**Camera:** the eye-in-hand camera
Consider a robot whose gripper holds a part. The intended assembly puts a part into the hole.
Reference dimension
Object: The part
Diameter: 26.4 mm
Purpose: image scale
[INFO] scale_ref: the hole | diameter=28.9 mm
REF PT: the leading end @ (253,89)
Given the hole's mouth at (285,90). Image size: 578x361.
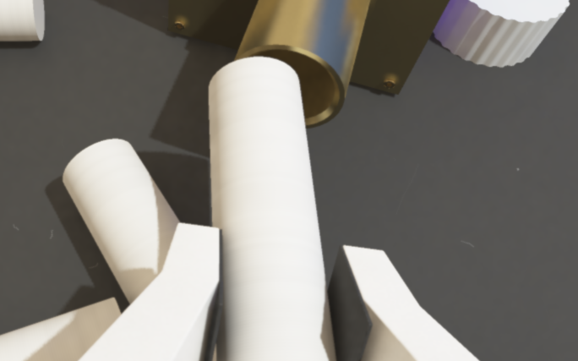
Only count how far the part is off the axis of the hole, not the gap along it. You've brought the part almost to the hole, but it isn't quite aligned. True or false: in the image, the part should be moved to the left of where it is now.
False
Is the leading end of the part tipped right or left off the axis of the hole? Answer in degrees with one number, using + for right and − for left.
-19
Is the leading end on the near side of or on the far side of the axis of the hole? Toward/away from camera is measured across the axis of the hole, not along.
Near side
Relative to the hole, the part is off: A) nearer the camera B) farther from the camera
A
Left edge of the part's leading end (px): (209,86)
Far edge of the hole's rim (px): (274,119)
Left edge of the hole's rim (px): (239,75)
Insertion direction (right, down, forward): [0.32, -0.81, 0.50]
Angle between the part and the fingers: 34°
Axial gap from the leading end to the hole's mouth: 6.0 mm
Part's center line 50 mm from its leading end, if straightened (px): (200,232)
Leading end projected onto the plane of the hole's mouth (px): (258,74)
